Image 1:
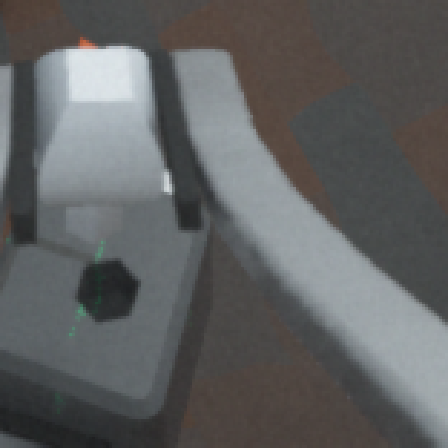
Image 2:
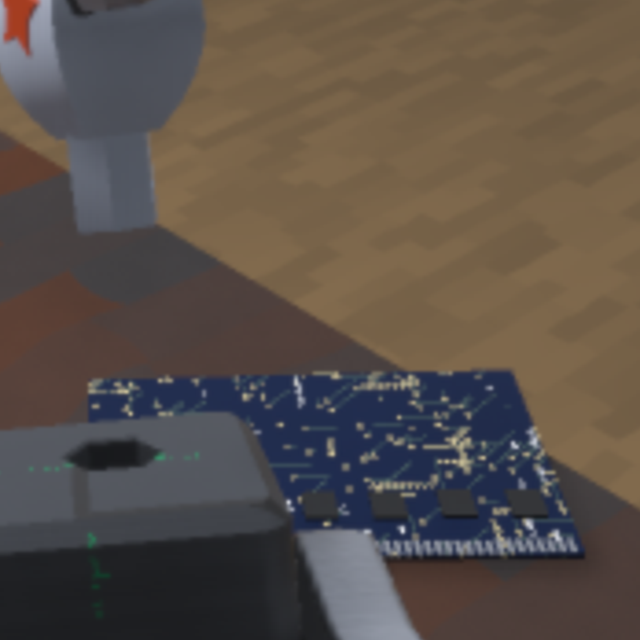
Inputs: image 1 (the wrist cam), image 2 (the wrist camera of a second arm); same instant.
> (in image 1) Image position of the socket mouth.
(106, 289)
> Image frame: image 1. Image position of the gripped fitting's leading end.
(92, 216)
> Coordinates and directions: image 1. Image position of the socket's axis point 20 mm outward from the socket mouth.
(99, 208)
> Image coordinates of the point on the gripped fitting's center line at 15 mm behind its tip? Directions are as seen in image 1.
(95, 148)
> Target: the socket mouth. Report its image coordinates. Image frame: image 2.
(114, 453)
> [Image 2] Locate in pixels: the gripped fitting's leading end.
(118, 227)
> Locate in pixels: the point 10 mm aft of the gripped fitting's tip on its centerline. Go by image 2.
(106, 123)
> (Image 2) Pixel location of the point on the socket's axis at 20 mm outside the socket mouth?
(95, 249)
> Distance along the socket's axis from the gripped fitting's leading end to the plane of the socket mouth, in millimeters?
22.0 mm
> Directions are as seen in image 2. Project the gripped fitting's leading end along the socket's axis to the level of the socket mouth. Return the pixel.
(138, 450)
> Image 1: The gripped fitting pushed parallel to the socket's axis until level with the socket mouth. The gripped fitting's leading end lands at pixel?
(101, 305)
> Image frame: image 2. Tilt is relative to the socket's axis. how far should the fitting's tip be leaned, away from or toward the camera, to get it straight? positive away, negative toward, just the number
+5°
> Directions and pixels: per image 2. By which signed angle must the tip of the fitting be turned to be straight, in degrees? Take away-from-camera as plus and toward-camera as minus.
+5°
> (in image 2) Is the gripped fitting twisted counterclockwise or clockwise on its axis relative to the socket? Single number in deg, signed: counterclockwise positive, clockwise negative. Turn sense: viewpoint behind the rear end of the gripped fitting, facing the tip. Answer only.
23
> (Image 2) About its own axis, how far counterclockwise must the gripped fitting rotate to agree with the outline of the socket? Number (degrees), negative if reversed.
-23
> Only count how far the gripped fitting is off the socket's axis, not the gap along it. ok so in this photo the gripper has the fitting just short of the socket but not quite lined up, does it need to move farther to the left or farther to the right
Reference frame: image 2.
farther to the left
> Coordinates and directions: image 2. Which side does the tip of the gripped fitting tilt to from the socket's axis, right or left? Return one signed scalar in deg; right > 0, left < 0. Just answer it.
1
